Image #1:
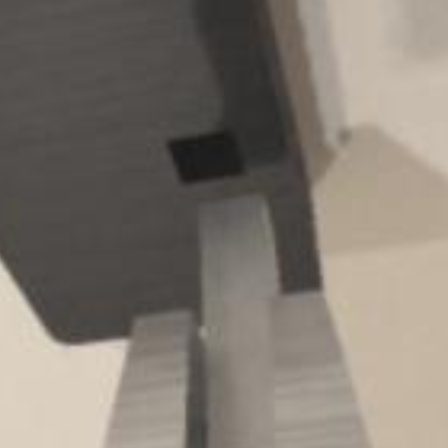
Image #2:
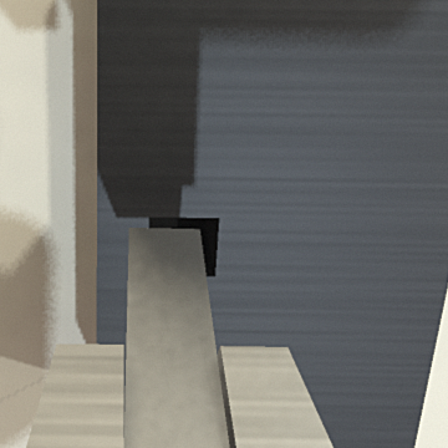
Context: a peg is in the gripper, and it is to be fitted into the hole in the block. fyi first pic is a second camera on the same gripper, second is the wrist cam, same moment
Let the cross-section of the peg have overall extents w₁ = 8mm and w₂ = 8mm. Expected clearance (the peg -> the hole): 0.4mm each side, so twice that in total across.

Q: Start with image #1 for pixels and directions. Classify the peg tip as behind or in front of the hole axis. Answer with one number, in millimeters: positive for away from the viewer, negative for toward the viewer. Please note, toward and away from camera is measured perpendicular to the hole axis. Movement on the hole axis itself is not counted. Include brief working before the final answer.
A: Image #1: leading end at (237, 218), hole at (206, 158)
Image #2: leading end at (163, 258), hole at (182, 247)
Let g be the gap along the axis, d the offset away from image #1's camera, and s the offset to the right in image #1
s ≈ 3.7 mm
In image #1 it looks 7.8 mm out along the axis: 0.72 g + 0.69 d - 0.02 s = 7.8
In image #2 it looks 0.9 mm out along the axis: 0.56 g - 0.77 d - 0.29 s = 0.9
Solving: g = 7.9 mm, d = 3.2 mm
So: 3.2
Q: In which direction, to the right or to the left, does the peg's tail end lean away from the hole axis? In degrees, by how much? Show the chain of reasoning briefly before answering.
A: Leading end at (237, 218)
20 mm back along its center line: (247, 359)
If it were straight, that would be at (243, 359)
The difference has a component of 4.2 px to the right
At about 9.05 px/mm, that's 4.2 / 9.05 = 0.5 mm
Its tail end leans asin(0.5 / 20) = 1° that way, so its leading end points to the left
So: 1 degree right
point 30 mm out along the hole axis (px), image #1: (209, 362)
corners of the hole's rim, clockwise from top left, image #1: (165, 140), (232, 129), (246, 174), (182, 185)
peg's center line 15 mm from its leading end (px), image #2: (167, 349)
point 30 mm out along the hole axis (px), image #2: (208, 441)
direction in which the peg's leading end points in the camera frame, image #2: [0.03, -0.36, 0.93]
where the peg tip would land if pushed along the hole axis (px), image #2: (159, 221)
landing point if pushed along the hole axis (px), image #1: (234, 173)
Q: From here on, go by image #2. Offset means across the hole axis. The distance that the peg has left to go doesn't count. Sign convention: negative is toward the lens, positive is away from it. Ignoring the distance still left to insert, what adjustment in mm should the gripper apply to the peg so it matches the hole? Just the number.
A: 4.2
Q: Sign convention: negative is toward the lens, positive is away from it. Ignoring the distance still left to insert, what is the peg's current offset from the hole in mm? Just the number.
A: -4.2
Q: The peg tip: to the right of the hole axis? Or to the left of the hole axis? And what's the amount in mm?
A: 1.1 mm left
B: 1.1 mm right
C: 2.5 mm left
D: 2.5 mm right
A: C
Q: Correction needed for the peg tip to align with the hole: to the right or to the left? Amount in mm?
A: 2.5 mm right
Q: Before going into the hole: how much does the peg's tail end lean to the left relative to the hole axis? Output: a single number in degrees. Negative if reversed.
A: 1
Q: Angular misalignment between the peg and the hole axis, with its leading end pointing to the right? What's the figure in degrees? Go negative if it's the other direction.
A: 1
